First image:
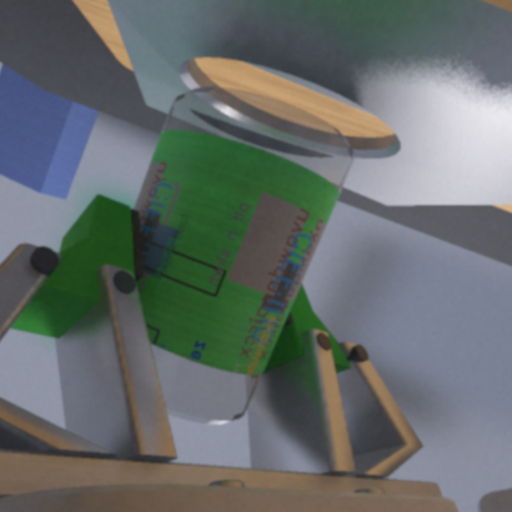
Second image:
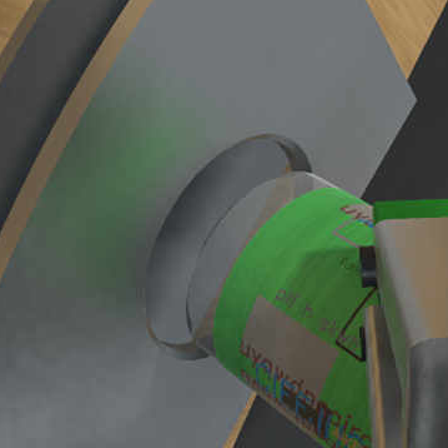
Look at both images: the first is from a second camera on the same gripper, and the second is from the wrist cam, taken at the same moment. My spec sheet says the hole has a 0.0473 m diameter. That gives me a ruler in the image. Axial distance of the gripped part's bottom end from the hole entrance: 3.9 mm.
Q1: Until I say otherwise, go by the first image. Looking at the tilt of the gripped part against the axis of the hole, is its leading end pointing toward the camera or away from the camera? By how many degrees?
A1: 3.5 degrees away
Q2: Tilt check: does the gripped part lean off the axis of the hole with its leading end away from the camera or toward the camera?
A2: away
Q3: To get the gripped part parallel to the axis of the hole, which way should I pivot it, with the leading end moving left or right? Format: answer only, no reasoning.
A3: right
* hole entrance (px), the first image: [282, 113]
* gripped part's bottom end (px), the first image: [262, 125]
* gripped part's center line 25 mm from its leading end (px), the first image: [221, 231]
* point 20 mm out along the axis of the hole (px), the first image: [243, 198]
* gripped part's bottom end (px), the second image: [259, 262]
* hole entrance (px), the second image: [237, 252]
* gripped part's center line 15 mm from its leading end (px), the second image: [313, 298]
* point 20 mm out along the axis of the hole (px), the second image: [316, 296]
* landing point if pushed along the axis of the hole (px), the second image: [245, 254]
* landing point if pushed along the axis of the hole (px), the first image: [270, 108]
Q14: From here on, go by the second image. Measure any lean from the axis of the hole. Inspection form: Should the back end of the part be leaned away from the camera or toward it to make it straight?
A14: The back end should be leaned 2.6° away from the camera.
